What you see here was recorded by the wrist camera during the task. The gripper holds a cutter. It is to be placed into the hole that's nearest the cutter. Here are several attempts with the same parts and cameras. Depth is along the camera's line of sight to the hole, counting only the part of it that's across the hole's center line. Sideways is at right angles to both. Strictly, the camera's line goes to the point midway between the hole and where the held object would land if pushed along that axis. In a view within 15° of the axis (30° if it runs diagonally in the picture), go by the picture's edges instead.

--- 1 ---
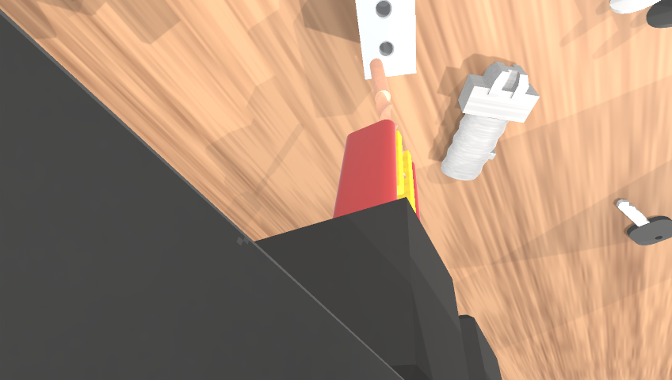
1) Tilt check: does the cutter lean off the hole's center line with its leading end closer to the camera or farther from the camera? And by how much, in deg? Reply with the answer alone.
farther, 3°
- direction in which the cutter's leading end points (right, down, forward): [0.04, -0.65, 0.76]
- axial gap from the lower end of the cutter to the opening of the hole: 17.6 mm

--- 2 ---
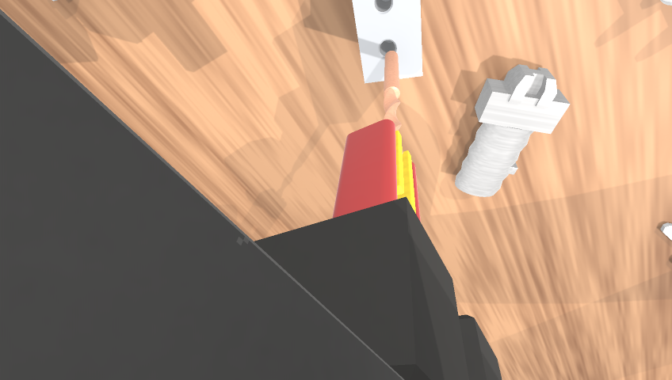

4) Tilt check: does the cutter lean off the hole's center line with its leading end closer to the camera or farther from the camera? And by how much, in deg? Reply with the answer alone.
closer, 1°
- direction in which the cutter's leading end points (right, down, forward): [0.13, -0.68, 0.72]
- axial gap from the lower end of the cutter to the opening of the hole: 1.8 mm

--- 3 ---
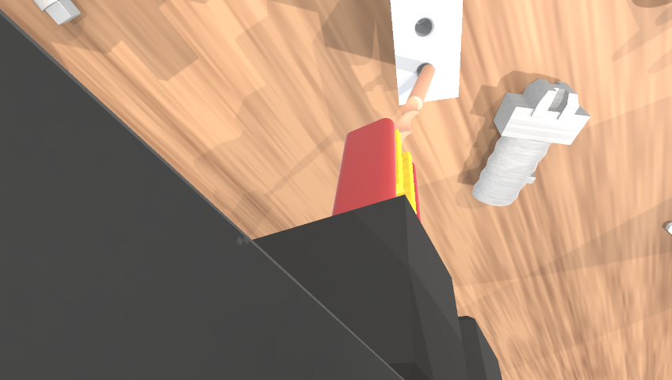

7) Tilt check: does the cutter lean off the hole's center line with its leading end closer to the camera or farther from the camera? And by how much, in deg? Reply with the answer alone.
farther, 7°
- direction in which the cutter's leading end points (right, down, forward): [0.36, -0.60, 0.71]
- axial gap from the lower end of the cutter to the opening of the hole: 0.6 mm

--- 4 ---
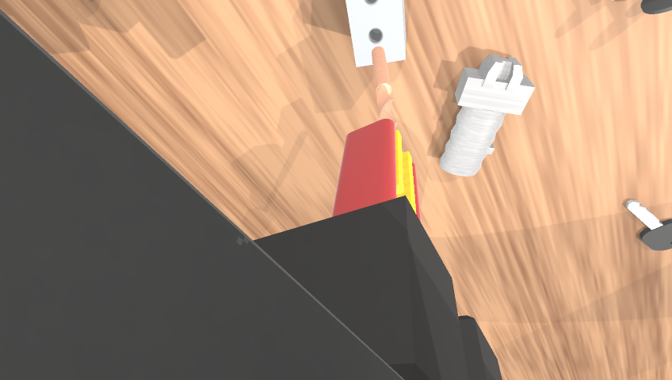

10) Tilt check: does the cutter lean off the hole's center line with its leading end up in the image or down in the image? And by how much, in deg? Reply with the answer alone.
up, 4°
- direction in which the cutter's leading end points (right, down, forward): [0.05, -0.70, 0.72]

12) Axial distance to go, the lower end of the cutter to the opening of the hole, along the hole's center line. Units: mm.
Unclear from nearly end-on: probably 20 to 35 mm. A look from the side would help.
